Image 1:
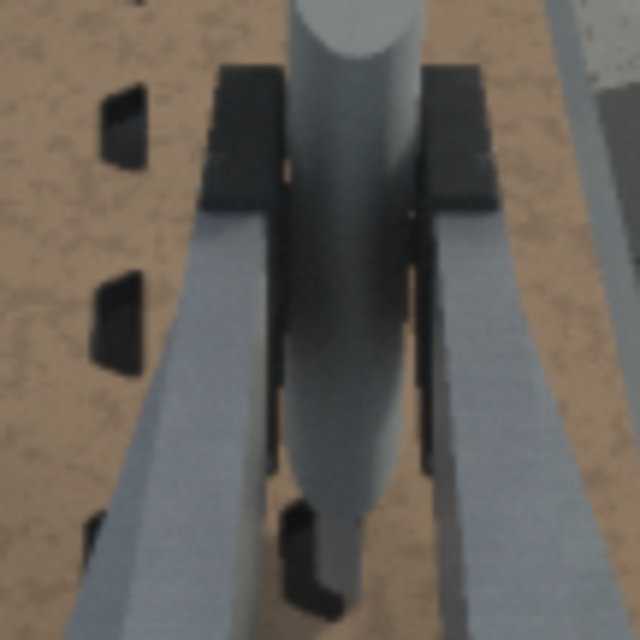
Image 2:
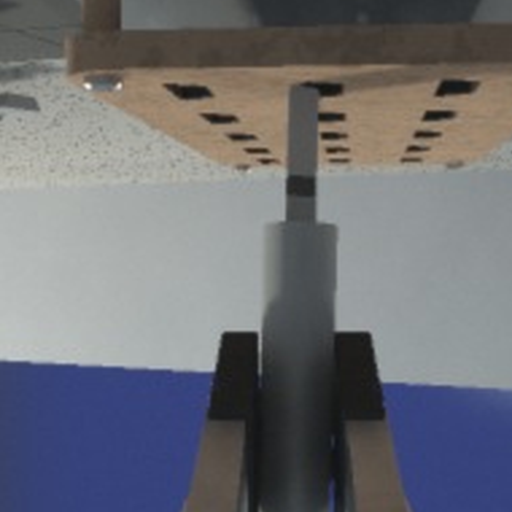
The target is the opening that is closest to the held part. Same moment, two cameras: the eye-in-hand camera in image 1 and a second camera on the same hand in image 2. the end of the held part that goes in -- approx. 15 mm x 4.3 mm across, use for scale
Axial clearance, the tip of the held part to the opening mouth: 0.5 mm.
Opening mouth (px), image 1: (310, 553)
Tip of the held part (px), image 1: (338, 539)
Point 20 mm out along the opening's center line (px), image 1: (306, 414)
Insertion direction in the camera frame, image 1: [0.01, 0.77, 0.63]
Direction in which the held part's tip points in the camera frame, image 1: [-0.02, 0.75, 0.66]
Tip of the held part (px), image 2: (303, 94)
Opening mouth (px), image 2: (323, 90)
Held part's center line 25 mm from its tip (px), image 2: (299, 268)
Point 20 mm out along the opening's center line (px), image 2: (323, 230)
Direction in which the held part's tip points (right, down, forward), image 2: [0.02, -1.00, -0.04]
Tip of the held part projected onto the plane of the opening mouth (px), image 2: (303, 91)
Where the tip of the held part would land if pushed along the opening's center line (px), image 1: (338, 542)
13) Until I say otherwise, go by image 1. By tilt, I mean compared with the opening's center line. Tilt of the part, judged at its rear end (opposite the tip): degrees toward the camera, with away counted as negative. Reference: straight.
2°
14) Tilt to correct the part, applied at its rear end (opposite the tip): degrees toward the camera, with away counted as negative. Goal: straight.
-2°
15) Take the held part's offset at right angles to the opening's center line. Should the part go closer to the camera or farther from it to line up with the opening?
Closer
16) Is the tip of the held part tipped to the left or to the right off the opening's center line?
Left
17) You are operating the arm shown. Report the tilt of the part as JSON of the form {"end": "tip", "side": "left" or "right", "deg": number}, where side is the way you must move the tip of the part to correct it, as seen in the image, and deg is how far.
{"end": "tip", "side": "right", "deg": 2}
